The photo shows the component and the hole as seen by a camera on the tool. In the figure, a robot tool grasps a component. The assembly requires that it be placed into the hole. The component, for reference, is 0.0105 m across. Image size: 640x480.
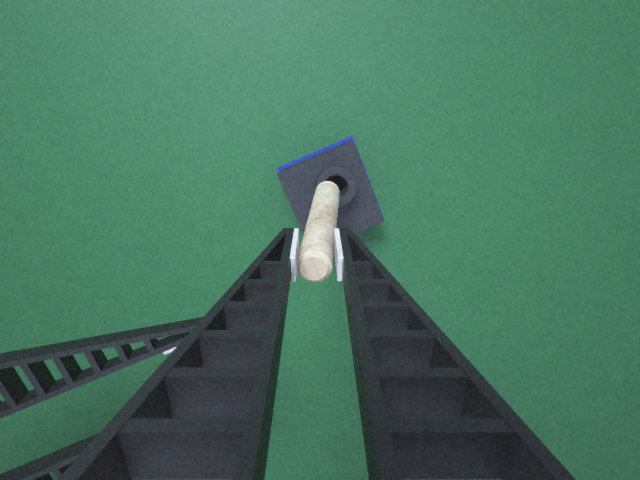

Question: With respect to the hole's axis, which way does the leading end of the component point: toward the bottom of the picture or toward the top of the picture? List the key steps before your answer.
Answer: Leading end at [327, 191]
50 mm back along its center line: [317, 245]
If it were straight, that would be at [332, 218]
The difference has a component of 27.7 px toward the bottom of the picture
At about 3.09 px/mm, that's 27.7 / 3.09 = 9.0 mm
Its tail end leans asin(9.0 / 50) = 10° that way, so its leading end points toward the top of the picture
Answer: up

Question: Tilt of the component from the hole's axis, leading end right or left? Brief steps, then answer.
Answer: Leading end at [327, 191]
50 mm back along its center line: [317, 245]
If it were straight, that would be at [332, 218]
The difference has a component of 14.2 px left
At about 3.21 px/mm, that's 14.2 / 3.21 = 4.4 mm
Its tail end leans asin(4.4 / 50) = 5° that way, so its leading end points right
Answer: right

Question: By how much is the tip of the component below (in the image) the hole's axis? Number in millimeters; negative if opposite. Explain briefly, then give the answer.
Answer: Leading end at [327, 191], hole at [336, 187]
Gap along the axis ≈ 13.5 mm
Pushed straight in, it lands at [326, 186]
Its miss has a component of 0.7 px toward the top of the picture
Scale that way ≈ 2.13 px/mm
Offset = 0.7 / 2.13 = 0.3 mm
Answer: -0.3
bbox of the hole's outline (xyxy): [324, 175, 347, 198]
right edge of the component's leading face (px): [336, 191]
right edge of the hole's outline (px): [347, 187]
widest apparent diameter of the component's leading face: 18 px
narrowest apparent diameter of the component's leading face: 17 px
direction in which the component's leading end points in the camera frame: [0.09, -0.45, 0.89]
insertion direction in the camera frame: [0.00, -0.29, 0.96]
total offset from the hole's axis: 4.4 mm
